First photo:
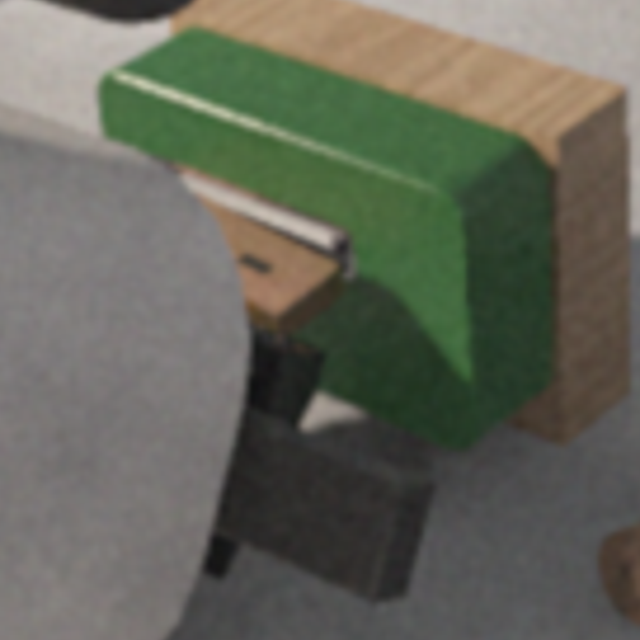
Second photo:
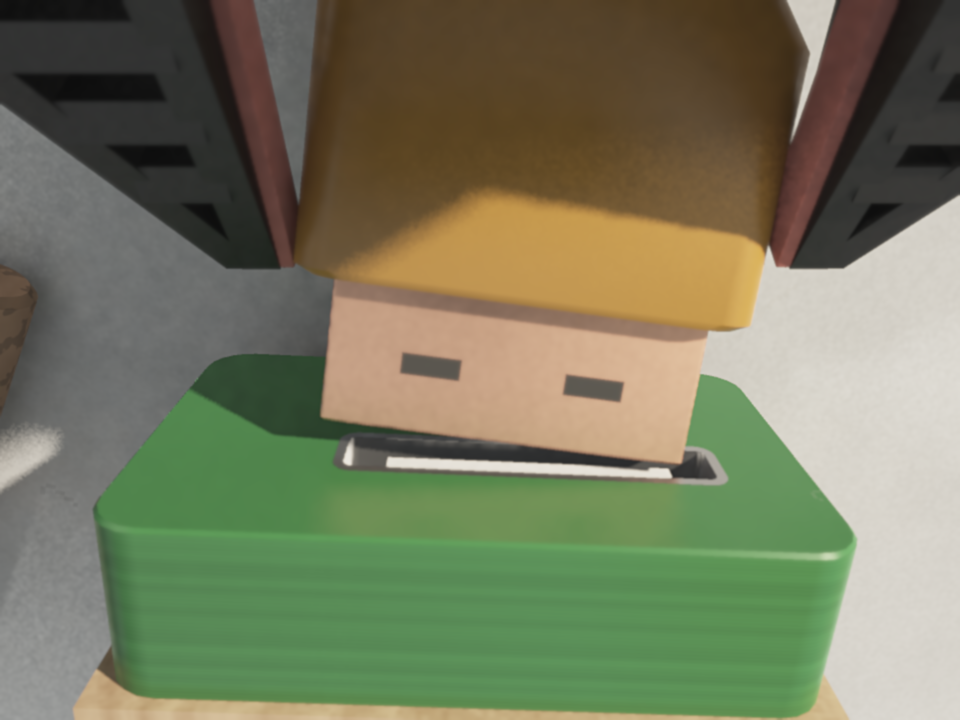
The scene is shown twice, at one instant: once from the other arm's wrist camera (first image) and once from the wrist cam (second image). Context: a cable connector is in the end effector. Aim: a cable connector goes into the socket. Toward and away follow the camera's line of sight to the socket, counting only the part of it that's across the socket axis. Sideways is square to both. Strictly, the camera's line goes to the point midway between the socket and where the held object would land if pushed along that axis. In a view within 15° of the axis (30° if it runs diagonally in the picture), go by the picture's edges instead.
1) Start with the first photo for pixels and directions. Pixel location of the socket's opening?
(247, 214)

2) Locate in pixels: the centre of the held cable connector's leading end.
(254, 232)

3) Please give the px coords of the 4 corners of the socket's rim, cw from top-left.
(150, 159), (347, 235), (350, 273), (154, 195)

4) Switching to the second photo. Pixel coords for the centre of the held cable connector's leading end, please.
(501, 435)

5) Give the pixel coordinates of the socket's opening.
(530, 458)

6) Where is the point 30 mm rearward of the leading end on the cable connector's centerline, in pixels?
(560, 52)

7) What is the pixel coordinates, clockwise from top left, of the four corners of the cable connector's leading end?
(327, 405), (669, 449), (681, 466), (319, 419)

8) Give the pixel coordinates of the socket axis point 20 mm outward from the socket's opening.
(550, 216)

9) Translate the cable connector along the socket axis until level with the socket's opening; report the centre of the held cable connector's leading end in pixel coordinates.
(500, 453)

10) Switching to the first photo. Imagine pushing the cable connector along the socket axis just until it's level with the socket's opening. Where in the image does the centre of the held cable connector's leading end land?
(263, 226)

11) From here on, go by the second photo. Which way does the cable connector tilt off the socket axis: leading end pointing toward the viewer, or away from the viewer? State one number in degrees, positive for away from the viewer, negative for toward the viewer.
-9

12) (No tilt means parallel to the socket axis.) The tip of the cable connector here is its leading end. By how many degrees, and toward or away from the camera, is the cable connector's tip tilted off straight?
9 degrees, toward the camera.

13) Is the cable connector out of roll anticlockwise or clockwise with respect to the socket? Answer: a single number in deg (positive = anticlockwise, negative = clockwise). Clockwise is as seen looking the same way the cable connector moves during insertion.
-1

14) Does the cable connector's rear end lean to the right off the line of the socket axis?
Yes

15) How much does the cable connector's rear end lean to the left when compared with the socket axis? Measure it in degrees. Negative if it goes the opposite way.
-4

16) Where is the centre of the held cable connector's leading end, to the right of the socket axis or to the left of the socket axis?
Left

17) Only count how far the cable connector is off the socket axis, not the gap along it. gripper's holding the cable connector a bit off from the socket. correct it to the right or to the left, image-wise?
to the right
